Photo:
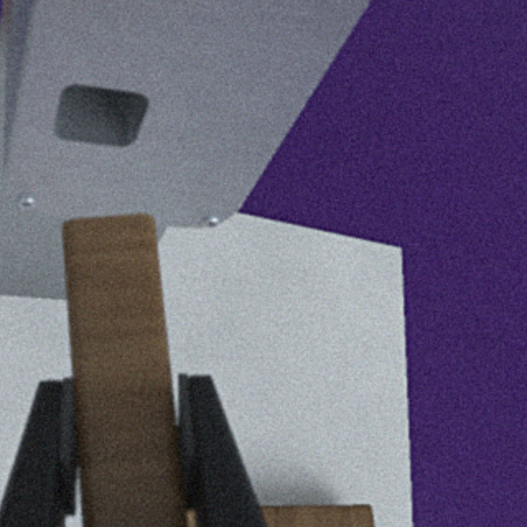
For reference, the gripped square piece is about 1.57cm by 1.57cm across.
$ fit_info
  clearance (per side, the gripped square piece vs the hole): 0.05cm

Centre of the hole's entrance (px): [100, 117]
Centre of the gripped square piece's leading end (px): [109, 239]
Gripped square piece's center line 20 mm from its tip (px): [119, 346]
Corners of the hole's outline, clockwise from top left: [63, 81], [153, 95], [132, 149], [50, 138]
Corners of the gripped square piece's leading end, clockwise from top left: [59, 219], [155, 212], [154, 258], [68, 264]
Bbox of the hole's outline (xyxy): [50, 81, 153, 149]
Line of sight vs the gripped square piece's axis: 60°
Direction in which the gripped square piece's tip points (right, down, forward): [-0.10, -0.94, 0.32]
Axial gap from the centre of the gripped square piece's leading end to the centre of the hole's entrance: 30.8 mm
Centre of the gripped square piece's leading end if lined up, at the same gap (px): [103, 259]
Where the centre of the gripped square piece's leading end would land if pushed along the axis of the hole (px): [105, 93]
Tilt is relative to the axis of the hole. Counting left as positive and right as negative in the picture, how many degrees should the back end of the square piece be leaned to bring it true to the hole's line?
3°
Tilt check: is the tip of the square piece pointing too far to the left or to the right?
left
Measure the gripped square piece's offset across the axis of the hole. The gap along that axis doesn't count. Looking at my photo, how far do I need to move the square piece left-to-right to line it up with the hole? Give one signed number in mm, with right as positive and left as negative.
-1.2 mm
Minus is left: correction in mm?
-1.2 mm
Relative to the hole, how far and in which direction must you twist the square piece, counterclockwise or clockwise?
Twist it 14° clockwise.
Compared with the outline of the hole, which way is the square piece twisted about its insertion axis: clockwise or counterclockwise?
It's twisted counterclockwise.
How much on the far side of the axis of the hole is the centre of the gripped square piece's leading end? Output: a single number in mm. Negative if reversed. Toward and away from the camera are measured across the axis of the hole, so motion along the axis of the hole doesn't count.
-6.8
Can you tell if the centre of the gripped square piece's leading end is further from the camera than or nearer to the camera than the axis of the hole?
Nearer
